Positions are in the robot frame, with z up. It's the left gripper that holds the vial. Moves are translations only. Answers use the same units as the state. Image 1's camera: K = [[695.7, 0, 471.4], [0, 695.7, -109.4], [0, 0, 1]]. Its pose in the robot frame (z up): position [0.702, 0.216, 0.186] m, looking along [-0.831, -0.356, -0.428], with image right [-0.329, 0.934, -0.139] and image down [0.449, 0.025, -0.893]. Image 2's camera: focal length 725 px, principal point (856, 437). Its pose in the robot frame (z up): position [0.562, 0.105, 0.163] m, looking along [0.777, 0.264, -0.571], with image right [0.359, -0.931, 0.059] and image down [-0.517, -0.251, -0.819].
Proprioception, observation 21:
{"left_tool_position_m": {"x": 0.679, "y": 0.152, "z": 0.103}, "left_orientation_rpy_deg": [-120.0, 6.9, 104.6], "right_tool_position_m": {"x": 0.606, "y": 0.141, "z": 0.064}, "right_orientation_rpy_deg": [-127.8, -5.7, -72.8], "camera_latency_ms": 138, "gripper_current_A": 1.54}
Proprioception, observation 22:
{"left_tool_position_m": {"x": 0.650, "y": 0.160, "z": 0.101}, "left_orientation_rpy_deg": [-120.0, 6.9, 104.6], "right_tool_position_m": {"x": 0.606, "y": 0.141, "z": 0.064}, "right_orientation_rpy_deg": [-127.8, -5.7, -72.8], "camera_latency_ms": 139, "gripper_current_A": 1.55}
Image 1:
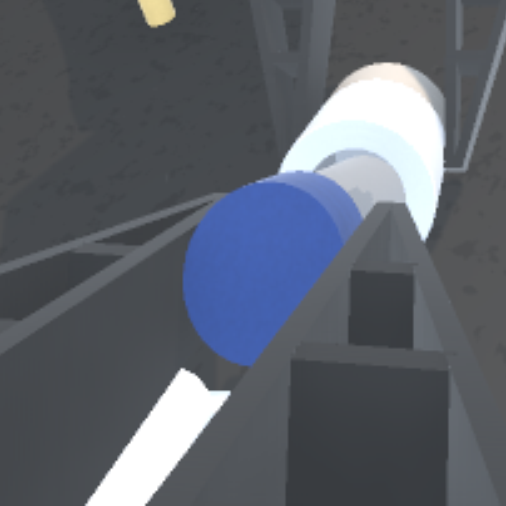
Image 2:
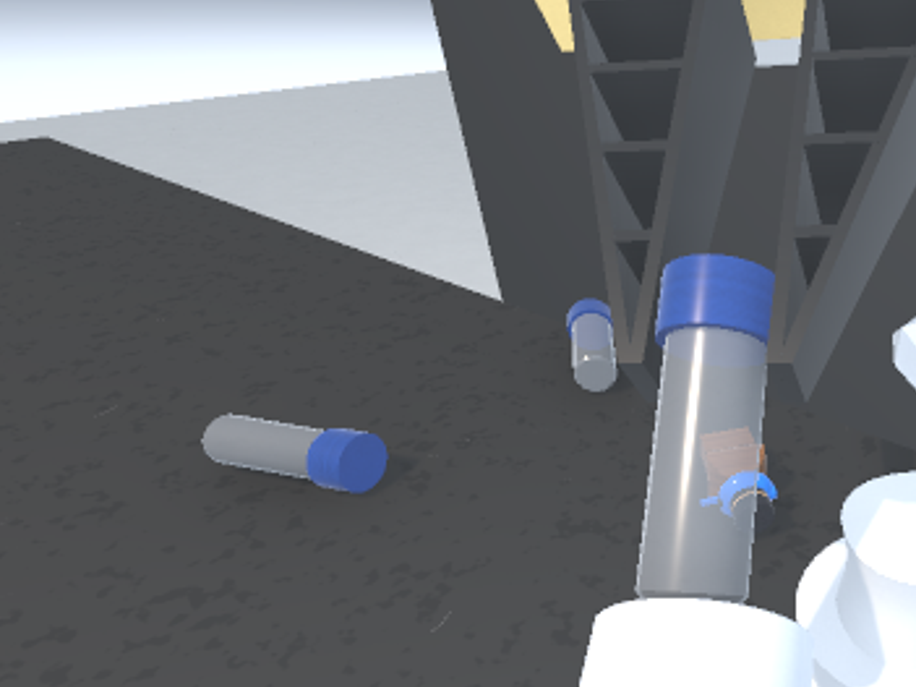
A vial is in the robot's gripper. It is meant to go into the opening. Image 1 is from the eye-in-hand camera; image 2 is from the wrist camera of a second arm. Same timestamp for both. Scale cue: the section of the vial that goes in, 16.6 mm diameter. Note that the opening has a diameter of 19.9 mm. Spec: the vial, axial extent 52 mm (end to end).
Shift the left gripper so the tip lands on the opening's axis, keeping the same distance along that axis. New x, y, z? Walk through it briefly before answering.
Now at {"x": 0.650, "y": 0.160, "z": 0.101}
Move by {"x": 0.001, "y": -0.002, "z": -0.001}
x: 0.650 + 0.001 = 0.651
y: 0.160 - 0.002 = 0.158
z: 0.101 - 0.001 = 0.100
=> {"x": 0.651, "y": 0.158, "z": 0.100}
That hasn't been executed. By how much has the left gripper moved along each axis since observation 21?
{"x": -0.029, "y": 0.008, "z": -0.002}
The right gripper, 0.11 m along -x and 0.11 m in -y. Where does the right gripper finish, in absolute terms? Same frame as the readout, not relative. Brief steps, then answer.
Now at {"x": 0.606, "y": 0.141, "z": 0.064}
Move by {"x": -0.110, "y": -0.110, "z": 0.000}
x: 0.606 - 0.110 = 0.496
y: 0.141 - 0.110 = 0.031
z: 0.064 + 0.000 = 0.064
=> {"x": 0.496, "y": 0.031, "z": 0.064}
